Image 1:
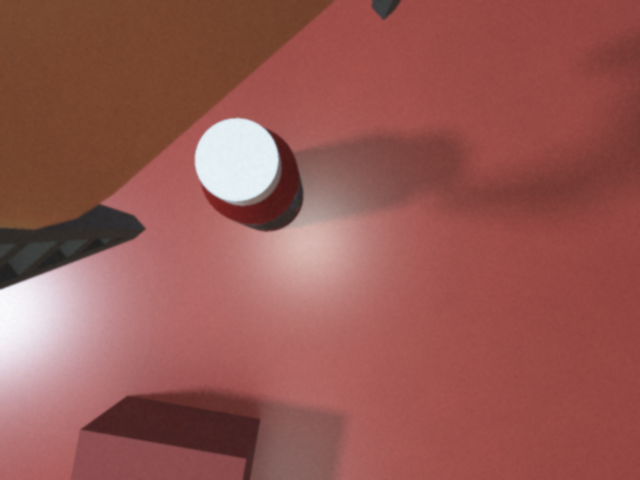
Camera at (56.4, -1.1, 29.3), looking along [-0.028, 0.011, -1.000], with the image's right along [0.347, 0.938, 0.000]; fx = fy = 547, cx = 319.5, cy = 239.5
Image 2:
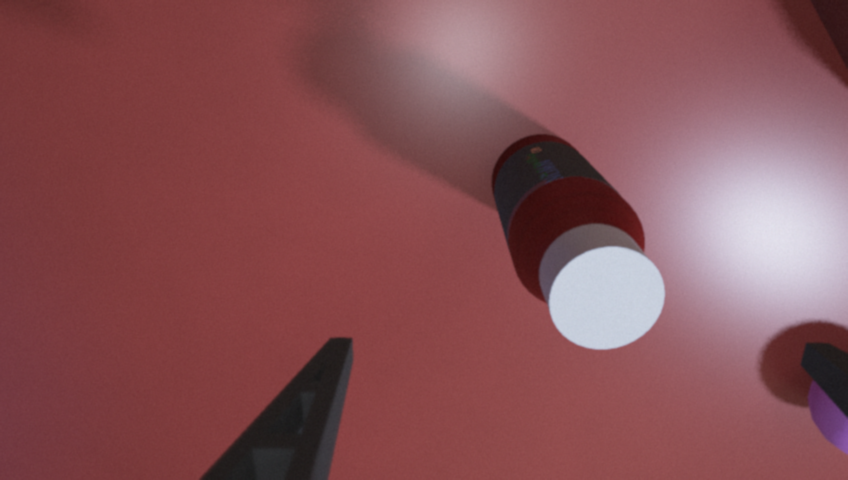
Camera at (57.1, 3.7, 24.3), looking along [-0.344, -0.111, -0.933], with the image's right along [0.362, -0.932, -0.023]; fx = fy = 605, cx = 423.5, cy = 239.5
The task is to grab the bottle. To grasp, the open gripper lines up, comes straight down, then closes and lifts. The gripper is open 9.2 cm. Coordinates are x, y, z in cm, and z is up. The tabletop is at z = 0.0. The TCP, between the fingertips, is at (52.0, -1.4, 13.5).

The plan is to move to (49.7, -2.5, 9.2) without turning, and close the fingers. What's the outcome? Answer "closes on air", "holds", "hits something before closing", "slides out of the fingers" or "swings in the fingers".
closes on air

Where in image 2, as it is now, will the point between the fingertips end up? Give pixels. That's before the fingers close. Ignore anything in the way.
(543, 349)

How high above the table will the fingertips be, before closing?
9.2 cm

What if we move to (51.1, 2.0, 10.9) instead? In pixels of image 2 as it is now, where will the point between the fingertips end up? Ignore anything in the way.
(412, 277)

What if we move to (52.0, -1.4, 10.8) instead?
(555, 294)

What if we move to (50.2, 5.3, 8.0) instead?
(299, 224)

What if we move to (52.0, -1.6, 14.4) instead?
(598, 381)

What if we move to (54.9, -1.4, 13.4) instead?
(644, 224)

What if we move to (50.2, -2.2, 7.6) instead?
(535, 305)

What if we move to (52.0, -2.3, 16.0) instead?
(656, 446)

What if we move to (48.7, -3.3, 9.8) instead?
(558, 397)
